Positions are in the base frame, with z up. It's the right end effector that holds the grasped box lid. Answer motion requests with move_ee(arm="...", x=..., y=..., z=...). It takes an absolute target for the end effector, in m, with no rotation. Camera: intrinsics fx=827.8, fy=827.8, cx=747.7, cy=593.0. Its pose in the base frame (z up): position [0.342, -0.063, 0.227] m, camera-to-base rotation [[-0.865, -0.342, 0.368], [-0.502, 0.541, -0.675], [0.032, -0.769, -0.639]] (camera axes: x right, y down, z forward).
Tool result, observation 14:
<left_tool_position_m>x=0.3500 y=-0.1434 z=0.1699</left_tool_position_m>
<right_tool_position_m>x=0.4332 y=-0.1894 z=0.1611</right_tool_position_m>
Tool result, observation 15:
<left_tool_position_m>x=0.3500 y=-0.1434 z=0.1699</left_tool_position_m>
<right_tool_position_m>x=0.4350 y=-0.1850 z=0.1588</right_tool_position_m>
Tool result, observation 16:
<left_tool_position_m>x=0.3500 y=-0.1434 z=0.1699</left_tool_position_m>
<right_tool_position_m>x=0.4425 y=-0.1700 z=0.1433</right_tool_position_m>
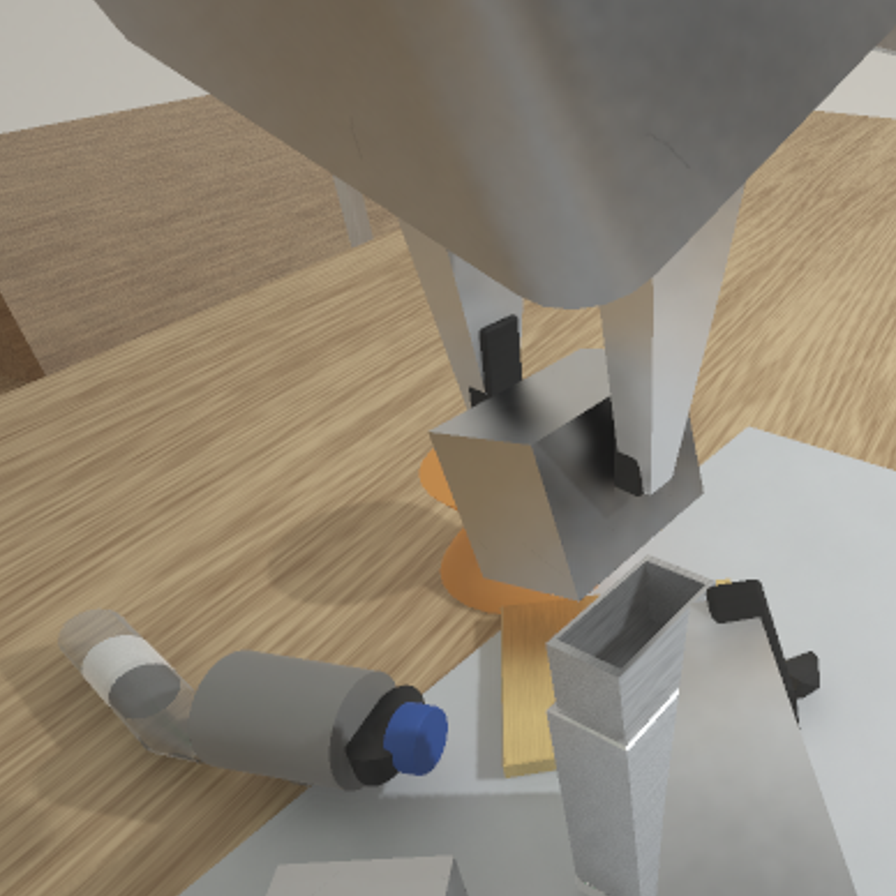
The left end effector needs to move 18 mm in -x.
move_ee(arm="left", x=0.3320, y=-0.1434, z=0.1699)
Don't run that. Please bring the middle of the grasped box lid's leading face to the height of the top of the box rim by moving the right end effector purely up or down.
move_ee(arm="right", x=0.4425, y=-0.1700, z=0.1215)
